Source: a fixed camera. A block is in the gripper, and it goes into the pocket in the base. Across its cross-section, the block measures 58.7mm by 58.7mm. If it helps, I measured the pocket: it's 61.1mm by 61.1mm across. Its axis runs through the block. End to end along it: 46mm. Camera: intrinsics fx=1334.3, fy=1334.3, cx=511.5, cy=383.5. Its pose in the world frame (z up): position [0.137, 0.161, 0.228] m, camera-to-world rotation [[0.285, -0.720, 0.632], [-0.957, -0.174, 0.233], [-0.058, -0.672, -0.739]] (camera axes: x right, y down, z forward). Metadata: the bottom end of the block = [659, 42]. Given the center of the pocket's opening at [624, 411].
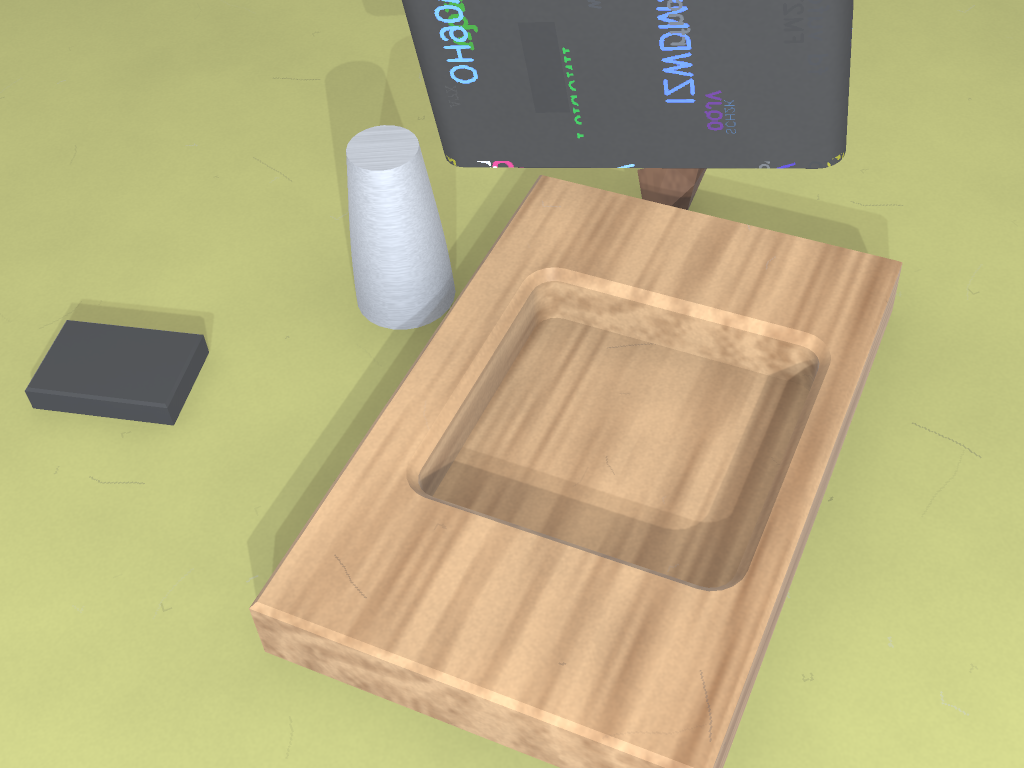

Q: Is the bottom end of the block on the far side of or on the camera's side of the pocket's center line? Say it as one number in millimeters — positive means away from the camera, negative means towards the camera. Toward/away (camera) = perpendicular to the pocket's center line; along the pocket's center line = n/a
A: 15
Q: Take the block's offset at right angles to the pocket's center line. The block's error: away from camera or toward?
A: Away from the camera.
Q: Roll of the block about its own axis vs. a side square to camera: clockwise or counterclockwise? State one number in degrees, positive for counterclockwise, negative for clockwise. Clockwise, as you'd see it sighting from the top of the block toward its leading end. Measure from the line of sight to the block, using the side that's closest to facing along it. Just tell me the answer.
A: -10
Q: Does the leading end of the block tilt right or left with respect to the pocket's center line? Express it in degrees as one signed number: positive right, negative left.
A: 6
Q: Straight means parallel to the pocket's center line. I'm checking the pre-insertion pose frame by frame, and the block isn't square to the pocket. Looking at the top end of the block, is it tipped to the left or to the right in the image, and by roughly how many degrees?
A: To the left, about 6°
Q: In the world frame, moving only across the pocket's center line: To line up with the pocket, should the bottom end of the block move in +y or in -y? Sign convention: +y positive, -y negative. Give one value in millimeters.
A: 2
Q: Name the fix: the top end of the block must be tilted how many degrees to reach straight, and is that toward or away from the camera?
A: 4 degrees away from the camera
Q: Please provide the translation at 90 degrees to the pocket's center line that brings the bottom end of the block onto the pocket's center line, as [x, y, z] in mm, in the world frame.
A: [-15.5, 1.7, 0.0]
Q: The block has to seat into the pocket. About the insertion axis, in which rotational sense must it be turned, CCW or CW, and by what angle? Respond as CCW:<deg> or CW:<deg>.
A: CW:13
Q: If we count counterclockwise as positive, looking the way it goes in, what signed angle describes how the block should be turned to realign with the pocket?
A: -13°
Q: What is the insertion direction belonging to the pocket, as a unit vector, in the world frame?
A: [0.00, 0.00, -1.00]
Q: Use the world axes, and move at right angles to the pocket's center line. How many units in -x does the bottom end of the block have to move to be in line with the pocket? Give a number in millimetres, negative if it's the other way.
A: 16
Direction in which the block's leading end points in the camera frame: [0.17, 0.61, 0.77]
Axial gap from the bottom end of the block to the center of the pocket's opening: 72 mm
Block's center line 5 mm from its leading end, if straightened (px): [660, 14]
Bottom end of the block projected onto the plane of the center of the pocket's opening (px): [650, 355]
